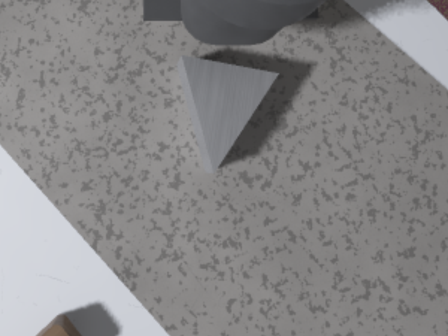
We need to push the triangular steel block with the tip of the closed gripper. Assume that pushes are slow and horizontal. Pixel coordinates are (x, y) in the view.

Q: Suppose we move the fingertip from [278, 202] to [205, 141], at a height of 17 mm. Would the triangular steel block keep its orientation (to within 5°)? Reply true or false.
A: false
